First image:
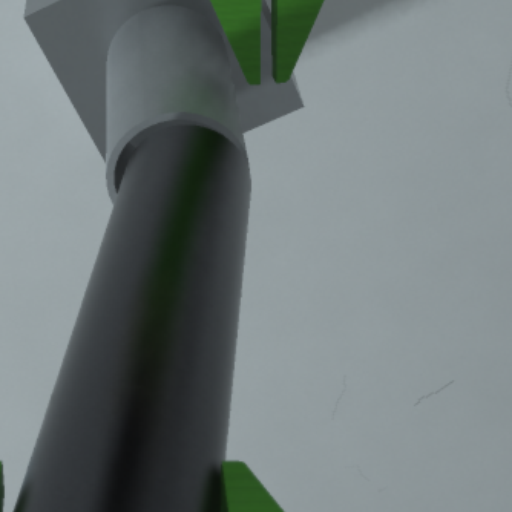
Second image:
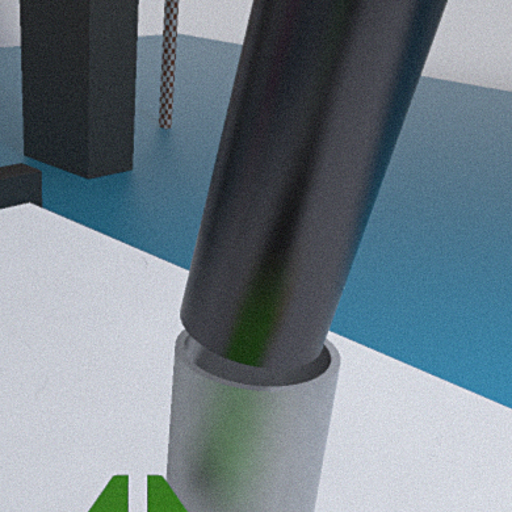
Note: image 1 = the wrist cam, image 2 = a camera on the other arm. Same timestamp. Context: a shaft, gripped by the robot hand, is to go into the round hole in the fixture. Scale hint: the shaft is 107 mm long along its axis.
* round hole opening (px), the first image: [177, 177]
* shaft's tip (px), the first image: [187, 184]
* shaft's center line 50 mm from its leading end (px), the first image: [157, 329]
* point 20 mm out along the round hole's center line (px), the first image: [183, 236]
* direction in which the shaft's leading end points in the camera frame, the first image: [0.14, -0.50, 0.85]
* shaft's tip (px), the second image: [251, 326]
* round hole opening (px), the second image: [257, 349]
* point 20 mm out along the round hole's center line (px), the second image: [271, 229]
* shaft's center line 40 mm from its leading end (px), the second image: [329, 62]
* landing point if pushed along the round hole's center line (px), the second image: [248, 352]
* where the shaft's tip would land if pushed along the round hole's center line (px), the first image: [186, 171]
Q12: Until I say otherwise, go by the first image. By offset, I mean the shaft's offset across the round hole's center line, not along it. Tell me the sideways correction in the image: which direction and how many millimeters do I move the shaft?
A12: Left, 2 mm
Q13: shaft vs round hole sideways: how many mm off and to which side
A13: 2 mm, right
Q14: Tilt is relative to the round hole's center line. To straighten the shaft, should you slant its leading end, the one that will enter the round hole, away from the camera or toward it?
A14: toward
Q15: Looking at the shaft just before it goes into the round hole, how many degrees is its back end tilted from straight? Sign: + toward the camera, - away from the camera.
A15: +6°
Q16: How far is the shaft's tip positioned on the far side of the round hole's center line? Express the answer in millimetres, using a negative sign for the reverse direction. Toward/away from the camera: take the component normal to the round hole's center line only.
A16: -1
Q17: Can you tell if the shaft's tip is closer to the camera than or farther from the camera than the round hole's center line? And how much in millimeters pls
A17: closer, 1 mm
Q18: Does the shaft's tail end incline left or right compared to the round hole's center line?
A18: left
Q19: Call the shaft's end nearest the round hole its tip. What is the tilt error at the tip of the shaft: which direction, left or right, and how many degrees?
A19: Right, 7°
